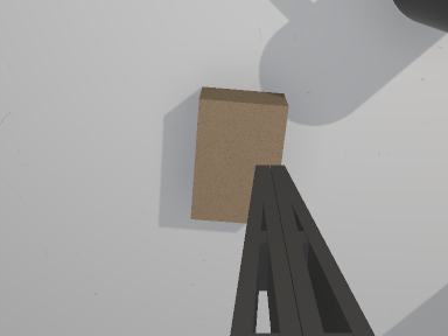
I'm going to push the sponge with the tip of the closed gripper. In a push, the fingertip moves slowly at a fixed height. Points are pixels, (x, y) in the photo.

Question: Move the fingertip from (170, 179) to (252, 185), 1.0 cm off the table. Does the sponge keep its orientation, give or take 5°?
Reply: No.
